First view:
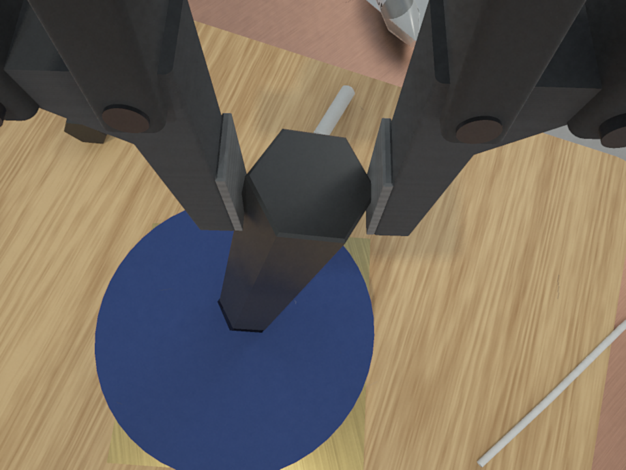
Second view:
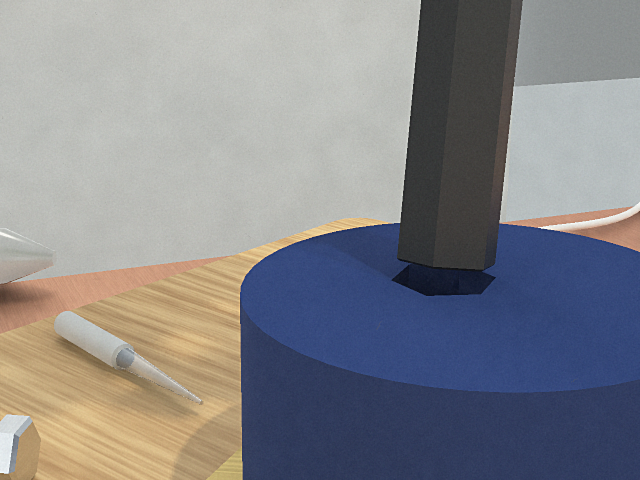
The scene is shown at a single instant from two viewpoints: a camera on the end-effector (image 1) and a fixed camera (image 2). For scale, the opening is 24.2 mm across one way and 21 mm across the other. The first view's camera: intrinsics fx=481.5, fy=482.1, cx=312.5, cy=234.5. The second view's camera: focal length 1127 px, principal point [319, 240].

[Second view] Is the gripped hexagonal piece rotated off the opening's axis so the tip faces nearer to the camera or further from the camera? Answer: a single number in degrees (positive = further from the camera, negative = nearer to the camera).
-11

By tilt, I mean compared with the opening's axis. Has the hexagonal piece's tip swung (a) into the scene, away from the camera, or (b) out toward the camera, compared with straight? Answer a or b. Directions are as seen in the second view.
b

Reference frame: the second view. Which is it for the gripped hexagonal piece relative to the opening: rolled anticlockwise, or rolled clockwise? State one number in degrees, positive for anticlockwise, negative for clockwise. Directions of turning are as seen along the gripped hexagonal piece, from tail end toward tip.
2

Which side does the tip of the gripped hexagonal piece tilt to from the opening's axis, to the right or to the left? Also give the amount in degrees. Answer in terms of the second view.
3° left

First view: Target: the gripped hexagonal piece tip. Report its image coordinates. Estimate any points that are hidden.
[250, 302]

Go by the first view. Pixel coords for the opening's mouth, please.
[249, 303]

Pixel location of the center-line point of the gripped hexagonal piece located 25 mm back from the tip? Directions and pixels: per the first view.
[258, 287]

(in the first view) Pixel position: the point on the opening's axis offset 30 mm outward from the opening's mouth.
[239, 285]

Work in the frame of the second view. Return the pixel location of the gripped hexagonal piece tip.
[446, 263]

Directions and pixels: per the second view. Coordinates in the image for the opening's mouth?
[443, 278]

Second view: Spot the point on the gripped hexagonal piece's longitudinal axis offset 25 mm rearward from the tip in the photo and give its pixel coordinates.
[457, 153]

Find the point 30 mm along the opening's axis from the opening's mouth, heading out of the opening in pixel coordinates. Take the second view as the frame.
[449, 149]

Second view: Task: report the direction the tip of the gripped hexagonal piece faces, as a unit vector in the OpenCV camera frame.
[-0.08, 0.99, 0.13]

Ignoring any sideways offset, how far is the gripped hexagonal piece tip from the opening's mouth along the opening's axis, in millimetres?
3.4 mm

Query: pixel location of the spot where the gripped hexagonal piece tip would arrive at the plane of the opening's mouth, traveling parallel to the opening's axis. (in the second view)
[445, 277]

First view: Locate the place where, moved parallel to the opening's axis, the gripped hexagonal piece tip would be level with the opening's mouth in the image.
[251, 304]
